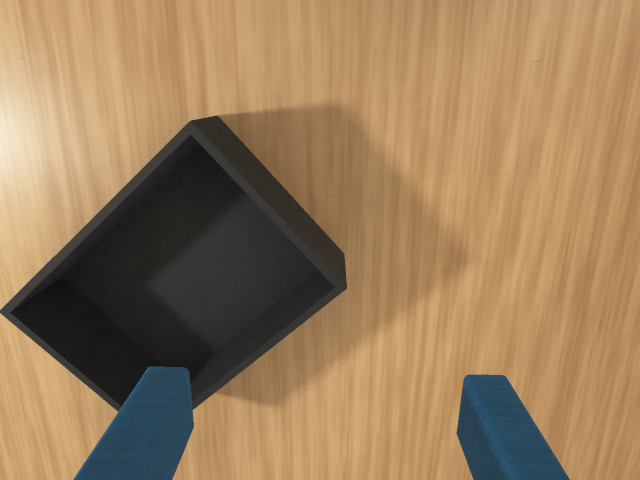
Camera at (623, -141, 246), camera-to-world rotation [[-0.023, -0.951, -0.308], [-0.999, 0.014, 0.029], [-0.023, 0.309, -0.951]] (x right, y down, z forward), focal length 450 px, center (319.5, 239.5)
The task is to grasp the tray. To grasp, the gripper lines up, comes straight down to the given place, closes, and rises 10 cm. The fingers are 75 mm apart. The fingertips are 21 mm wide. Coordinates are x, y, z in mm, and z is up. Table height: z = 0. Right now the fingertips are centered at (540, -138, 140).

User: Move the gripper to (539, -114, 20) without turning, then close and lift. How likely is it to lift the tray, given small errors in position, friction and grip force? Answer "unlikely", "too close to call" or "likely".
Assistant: likely
